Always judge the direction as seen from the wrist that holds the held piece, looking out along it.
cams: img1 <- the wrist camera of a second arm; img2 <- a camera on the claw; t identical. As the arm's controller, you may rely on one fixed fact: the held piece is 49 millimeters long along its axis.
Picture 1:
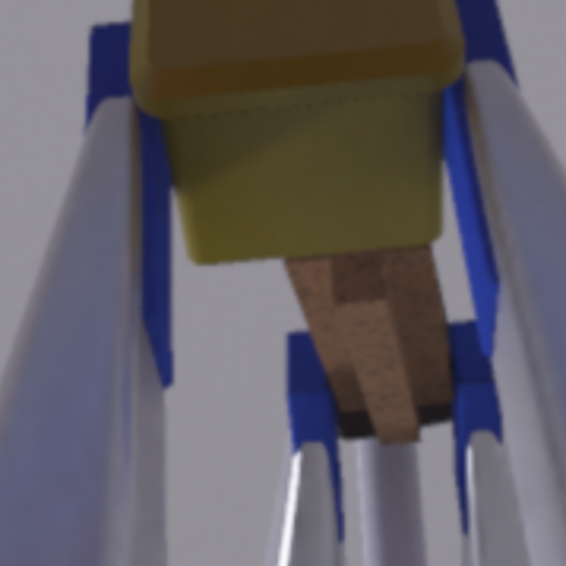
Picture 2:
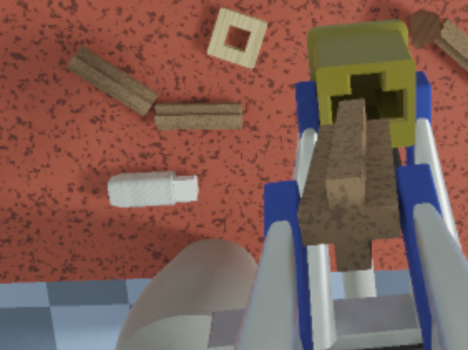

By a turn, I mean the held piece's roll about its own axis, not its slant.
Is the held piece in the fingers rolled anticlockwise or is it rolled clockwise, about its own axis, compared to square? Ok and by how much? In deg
0 deg
